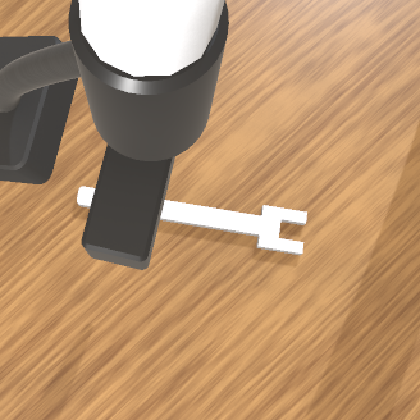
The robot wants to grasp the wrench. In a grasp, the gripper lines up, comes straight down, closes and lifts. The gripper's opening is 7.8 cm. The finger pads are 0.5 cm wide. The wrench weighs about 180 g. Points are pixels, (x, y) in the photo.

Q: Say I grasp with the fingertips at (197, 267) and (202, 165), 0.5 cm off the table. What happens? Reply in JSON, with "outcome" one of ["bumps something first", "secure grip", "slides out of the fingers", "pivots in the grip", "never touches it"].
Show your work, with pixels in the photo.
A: Way in: clear.
The fingers overlap it by 0.4 cm from their tips.
Width at the pads: 1.4 cm
Once gripped, the pads press on it about 5° from head-on.
Weight: about 180 g
Center of mass: (200, 216), 0.1 cm horizontally from the middle of where it's gripped
The pads can hold that.
Answer: {"outcome": "secure grip"}
